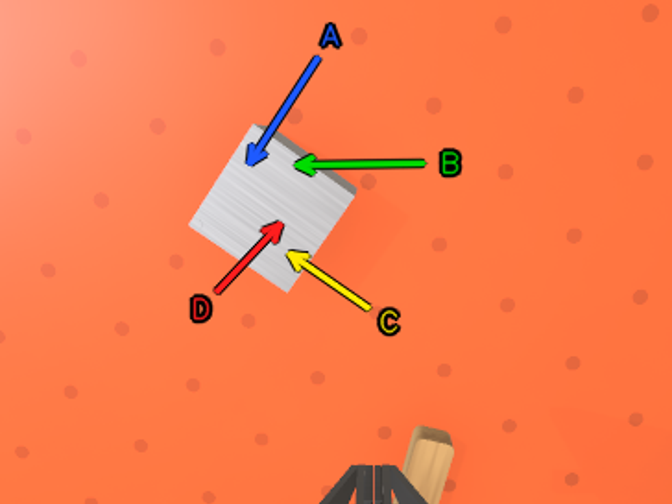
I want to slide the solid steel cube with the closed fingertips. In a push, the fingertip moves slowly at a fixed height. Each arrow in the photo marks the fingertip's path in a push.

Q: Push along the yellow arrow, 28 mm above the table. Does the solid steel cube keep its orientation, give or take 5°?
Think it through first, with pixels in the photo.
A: The push goes from (367, 307) to (290, 254).
In the photo, it goes mostly left.
The center of mass is at (279, 205).
The push's line passes below the center of mass.
Pushing left, below the center of mass, turns it clockwise.
Answer: No
